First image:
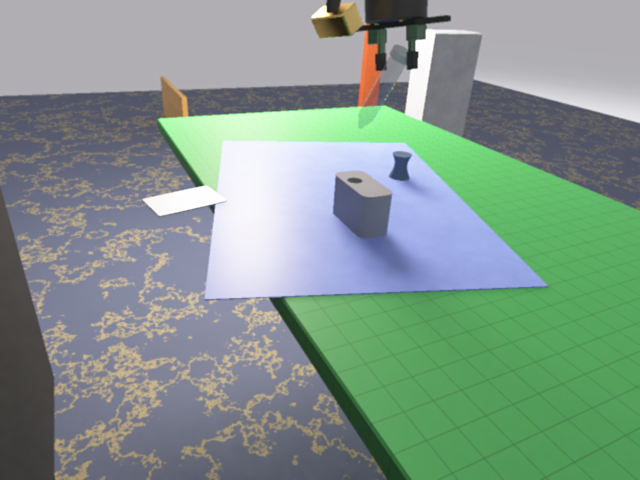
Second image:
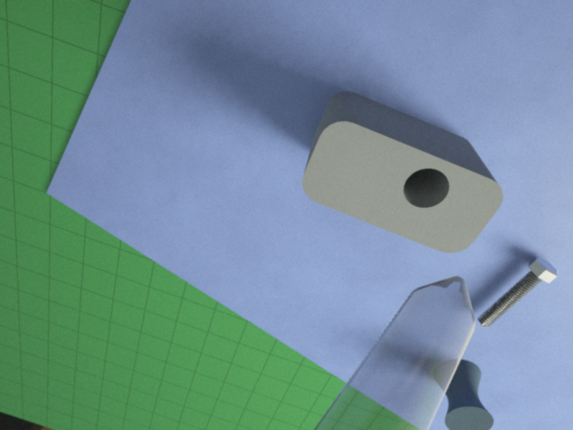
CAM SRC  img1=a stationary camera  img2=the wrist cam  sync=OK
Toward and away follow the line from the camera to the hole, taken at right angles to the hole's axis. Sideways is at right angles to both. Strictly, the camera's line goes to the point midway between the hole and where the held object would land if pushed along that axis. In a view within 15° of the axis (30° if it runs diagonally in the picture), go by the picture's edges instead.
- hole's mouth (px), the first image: [354, 180]
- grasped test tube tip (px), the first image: [359, 127]
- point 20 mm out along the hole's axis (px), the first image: [356, 166]
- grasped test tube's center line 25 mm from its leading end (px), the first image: [368, 112]
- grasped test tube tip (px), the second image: [457, 282]
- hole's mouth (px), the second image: [426, 188]
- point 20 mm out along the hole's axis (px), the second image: [432, 207]
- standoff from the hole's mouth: 73.5 mm
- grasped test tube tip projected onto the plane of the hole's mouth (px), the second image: [426, 188]
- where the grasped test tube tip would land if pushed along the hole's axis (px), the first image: [354, 180]
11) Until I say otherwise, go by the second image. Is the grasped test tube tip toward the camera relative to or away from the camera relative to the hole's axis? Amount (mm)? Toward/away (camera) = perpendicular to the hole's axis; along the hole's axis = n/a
0.2 mm away
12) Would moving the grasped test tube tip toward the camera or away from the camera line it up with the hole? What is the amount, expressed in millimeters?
0.2 mm toward
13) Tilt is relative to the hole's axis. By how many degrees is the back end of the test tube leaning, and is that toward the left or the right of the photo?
26°, toward the left.
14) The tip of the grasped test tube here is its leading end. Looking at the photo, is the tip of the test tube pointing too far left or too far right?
It's pointing too far right.
